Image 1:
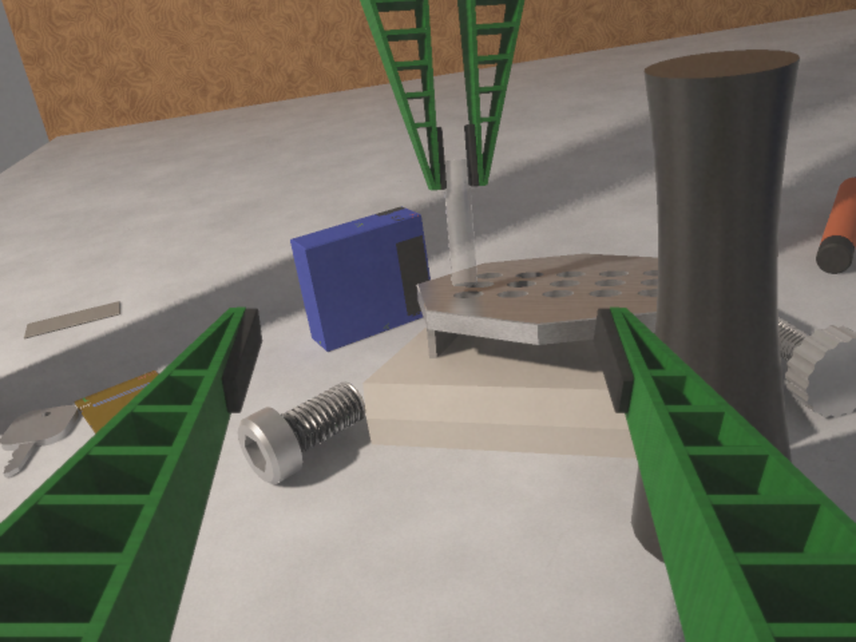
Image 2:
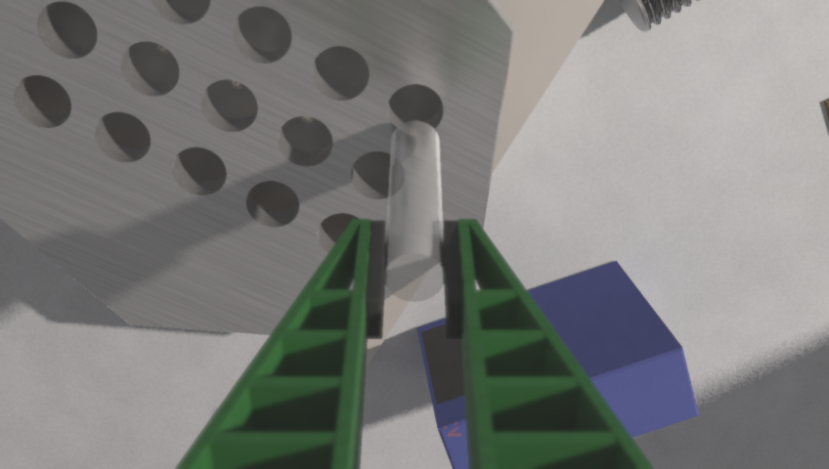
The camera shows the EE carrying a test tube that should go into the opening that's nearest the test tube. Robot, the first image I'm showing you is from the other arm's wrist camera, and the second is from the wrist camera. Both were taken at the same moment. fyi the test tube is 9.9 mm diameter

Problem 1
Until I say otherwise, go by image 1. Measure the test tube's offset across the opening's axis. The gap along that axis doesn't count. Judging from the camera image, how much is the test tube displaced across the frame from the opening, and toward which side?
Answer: 1.1 mm toward the left

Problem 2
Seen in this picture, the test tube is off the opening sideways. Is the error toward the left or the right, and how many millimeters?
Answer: Toward the left, 1.1 mm

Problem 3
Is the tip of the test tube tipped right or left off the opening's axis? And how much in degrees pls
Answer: 0°

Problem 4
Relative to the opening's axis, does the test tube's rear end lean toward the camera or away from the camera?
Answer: away

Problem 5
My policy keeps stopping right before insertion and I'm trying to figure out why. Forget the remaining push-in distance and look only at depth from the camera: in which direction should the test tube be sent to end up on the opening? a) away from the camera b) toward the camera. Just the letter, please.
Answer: b

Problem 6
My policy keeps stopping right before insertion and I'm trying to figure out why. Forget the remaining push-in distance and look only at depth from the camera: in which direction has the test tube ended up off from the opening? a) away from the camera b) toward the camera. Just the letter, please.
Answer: a
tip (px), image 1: (464, 284)
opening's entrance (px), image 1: (468, 294)
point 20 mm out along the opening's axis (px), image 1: (464, 242)
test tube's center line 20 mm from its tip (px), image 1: (460, 232)
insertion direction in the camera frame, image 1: [0.08, 0.97, 0.25]
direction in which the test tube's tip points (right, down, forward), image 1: [0.09, 0.98, 0.20]
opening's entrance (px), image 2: (415, 110)
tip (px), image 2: (415, 140)
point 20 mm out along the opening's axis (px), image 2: (415, 153)
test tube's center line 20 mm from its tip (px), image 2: (414, 190)
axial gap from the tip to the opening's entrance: 3.0 mm
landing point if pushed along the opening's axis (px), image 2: (415, 133)
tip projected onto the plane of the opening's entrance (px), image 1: (465, 291)

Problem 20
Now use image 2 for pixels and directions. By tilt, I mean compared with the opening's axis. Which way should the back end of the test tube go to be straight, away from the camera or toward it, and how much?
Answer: Toward the camera, 3 degrees.
